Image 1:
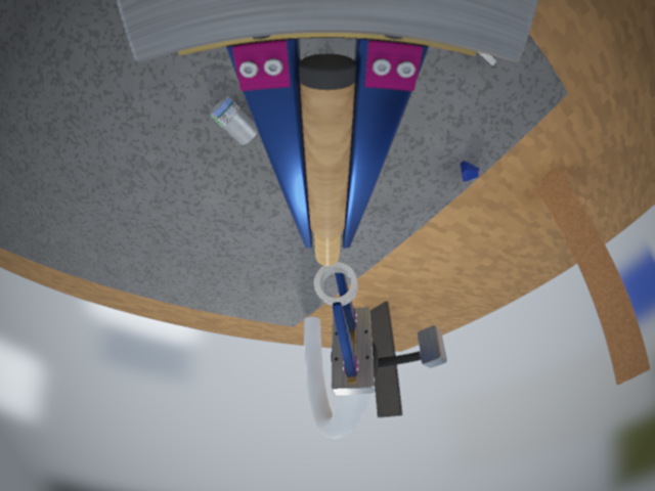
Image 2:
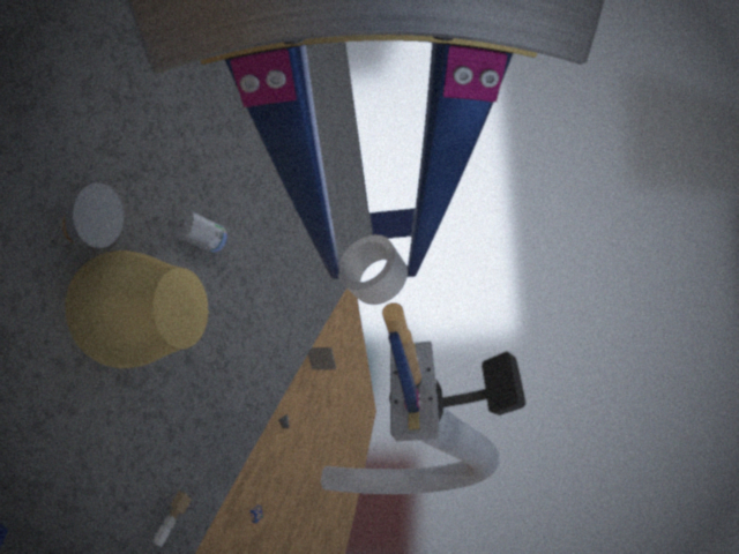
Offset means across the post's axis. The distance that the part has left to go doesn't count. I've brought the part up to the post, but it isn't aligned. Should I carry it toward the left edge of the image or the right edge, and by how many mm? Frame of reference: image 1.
The left edge, 6.3 mm
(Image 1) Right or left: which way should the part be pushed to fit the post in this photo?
It should be pushed to the left.
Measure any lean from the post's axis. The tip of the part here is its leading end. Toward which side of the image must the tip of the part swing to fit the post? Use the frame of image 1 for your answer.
Right
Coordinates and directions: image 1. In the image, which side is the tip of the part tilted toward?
Left
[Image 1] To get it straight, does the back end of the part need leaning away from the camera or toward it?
Toward the camera
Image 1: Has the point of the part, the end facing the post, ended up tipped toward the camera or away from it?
Toward the camera
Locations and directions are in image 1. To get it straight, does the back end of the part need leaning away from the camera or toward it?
Toward the camera
